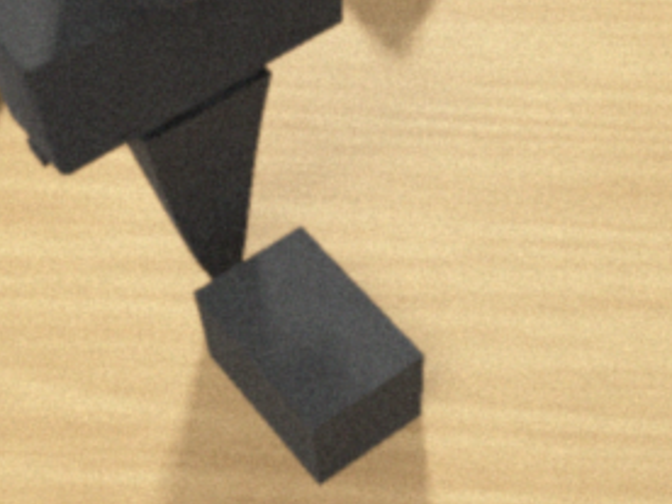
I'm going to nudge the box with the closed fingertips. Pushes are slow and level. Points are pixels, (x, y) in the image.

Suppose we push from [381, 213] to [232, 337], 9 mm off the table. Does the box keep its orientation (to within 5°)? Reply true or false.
false
